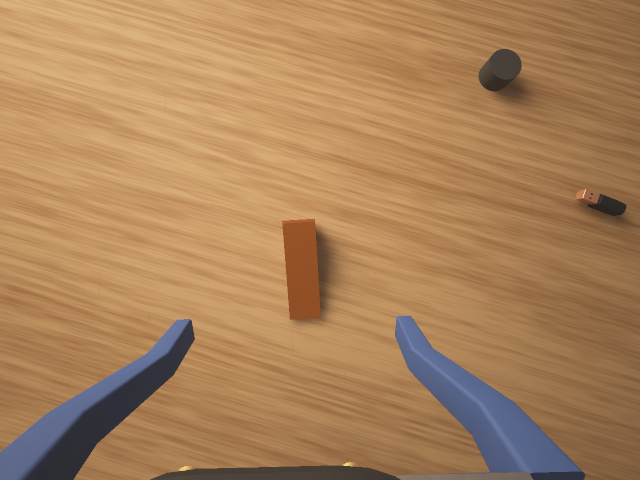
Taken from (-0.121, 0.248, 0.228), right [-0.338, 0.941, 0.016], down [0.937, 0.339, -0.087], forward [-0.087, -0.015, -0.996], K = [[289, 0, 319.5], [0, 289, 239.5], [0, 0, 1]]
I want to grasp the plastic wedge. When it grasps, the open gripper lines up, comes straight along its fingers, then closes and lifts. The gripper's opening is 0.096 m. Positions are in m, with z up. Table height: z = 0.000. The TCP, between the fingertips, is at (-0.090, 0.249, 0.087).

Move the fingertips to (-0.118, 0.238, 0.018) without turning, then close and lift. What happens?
The fingers miss it, and close on air.
